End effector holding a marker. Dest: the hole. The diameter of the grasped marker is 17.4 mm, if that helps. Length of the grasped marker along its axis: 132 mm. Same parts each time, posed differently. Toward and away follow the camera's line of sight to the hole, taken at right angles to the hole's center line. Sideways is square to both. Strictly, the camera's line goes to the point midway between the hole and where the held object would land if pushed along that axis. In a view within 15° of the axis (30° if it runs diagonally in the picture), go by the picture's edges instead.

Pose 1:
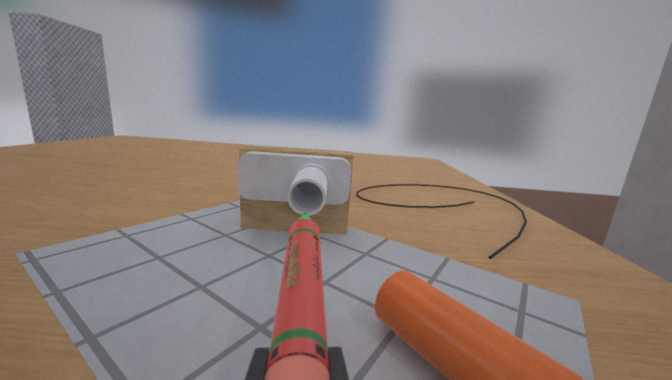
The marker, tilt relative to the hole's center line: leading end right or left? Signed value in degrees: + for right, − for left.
-4
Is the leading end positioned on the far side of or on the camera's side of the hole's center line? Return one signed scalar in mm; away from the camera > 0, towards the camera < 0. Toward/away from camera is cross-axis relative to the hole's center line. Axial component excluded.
7.7
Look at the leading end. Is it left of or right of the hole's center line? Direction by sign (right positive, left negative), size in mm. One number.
2.1
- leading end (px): [305, 214]
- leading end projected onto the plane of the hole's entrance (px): [306, 208]
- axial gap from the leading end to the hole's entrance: 11.3 mm

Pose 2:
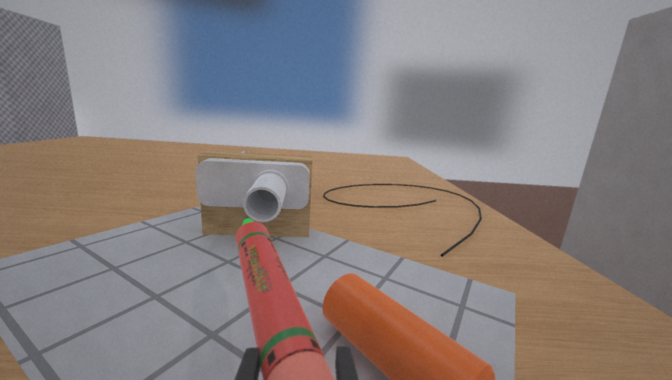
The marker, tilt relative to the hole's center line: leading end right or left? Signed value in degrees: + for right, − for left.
-16
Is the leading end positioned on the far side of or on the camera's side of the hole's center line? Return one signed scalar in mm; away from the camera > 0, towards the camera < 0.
3.7
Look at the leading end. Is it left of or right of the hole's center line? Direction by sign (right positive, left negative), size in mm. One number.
-5.0
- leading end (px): [246, 218]
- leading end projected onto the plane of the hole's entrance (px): [253, 206]
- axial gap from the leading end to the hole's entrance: 23.6 mm
